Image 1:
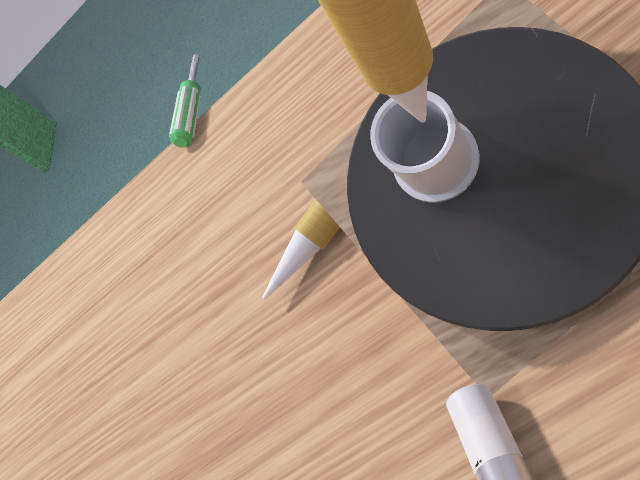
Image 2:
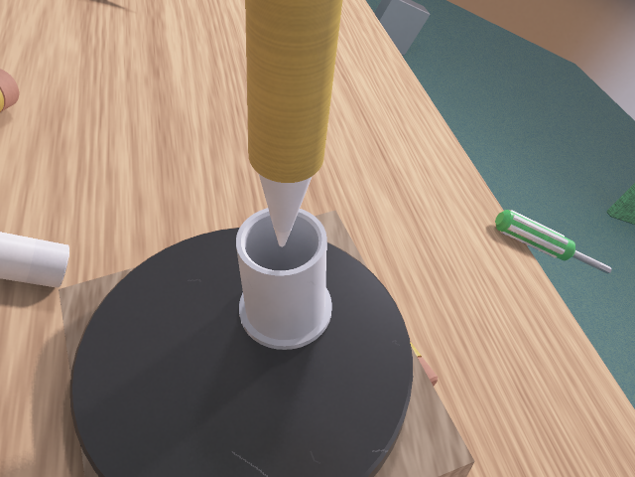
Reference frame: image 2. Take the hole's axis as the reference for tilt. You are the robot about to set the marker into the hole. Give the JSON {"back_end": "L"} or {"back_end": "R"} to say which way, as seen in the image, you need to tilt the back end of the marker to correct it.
{"back_end": "L"}

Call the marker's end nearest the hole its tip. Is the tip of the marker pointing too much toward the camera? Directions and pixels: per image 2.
No

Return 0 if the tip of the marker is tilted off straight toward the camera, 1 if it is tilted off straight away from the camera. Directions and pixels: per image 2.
1

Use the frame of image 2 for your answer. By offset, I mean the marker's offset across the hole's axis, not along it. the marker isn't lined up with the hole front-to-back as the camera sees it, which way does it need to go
back, away from the camera
